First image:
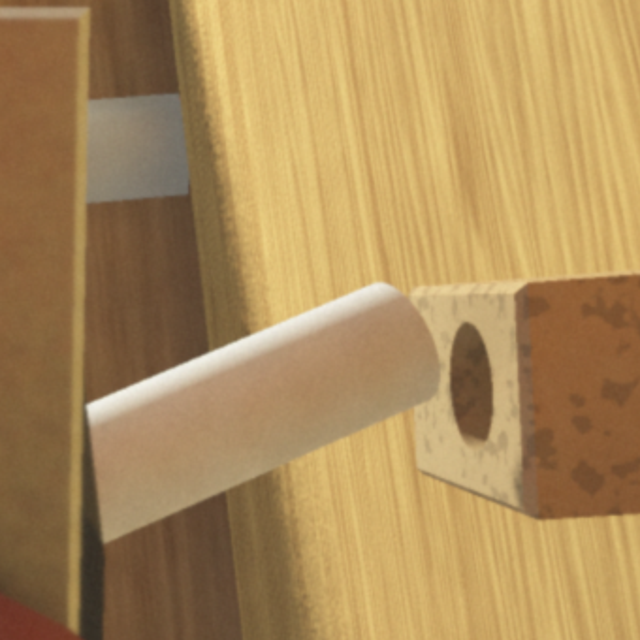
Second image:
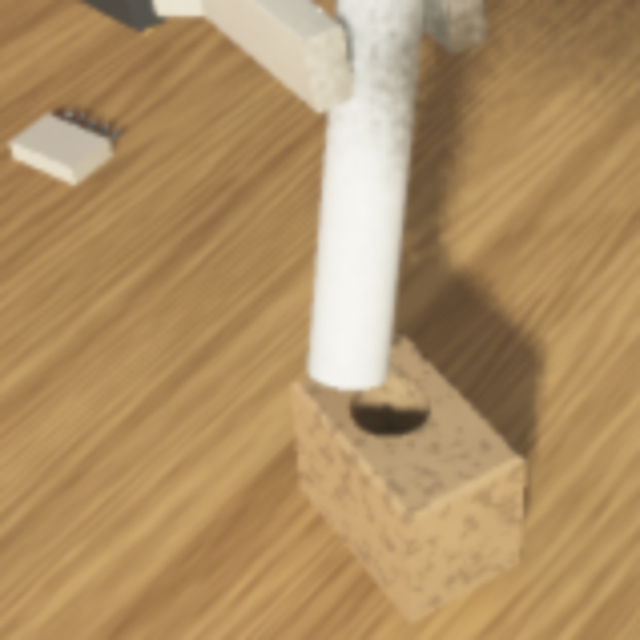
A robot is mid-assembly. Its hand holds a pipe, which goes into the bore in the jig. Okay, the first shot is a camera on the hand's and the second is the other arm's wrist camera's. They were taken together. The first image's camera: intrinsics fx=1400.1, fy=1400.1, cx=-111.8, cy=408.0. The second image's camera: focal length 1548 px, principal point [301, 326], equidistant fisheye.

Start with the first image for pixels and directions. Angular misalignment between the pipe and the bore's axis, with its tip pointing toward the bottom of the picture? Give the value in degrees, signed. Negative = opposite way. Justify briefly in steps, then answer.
Tip at [399, 342]
30 mm back along its center line: [201, 428]
If it were straight, that would be at [173, 359]
The difference has a component of 70.1 px toward the bottom of the picture
At about 7.49 px/mm, that's 70.1 / 7.49 = 9.4 mm
Its tail end leans asin(9.4 / 30) = 18° that way, so its tip points toward the top of the picture
Final answer: -18
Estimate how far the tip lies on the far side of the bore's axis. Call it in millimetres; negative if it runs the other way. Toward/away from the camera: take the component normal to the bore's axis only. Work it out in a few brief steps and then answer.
The first image: tip at [399, 342], bore at [470, 386]
The second image: tip at [347, 371], bore at [389, 406]
Let g be the gap along the axis, d the offset away from the first image's camera, and s the offset downward in the first image
s ≈ -6.6 mm
In the first image it looks 8.4 mm out along the axis: 0.95 g + 0.31 d + 0.01 s = 8.4
In the second image it looks 7.8 mm out along the axis: 0.68 g - 0.6 d + 0.43 s = 7.8
Solving: g = 10.7 mm, d = -5.6 mm
Final answer: -5.6
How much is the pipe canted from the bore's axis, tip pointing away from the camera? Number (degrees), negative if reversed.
13
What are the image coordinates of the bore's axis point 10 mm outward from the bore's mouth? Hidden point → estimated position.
[396, 391]
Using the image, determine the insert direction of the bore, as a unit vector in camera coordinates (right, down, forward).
[0.99, -0.07, -0.08]
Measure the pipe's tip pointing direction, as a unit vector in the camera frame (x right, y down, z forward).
[0.91, -0.38, 0.14]
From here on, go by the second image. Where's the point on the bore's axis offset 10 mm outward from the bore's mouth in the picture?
[388, 374]
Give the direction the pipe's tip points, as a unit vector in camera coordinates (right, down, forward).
[-0.07, 0.92, 0.39]
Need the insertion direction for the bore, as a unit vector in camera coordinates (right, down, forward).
[0.06, 0.72, 0.69]
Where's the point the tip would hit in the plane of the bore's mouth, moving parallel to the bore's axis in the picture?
[350, 405]
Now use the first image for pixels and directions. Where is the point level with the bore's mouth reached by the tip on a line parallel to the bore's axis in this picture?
[481, 337]
